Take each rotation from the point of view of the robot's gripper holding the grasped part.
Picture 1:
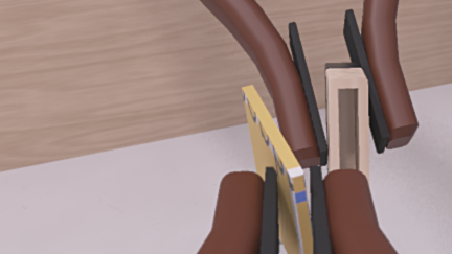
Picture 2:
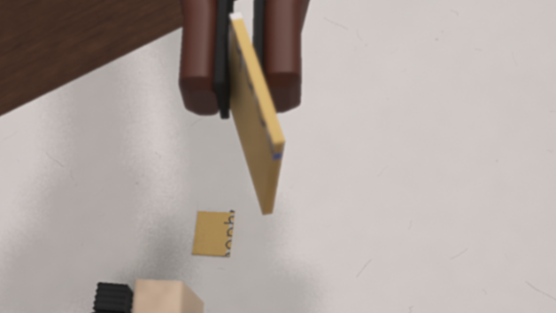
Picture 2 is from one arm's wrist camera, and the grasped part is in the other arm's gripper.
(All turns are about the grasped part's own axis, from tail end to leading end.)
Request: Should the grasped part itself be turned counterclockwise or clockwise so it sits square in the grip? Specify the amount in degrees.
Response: 6 deg clockwise
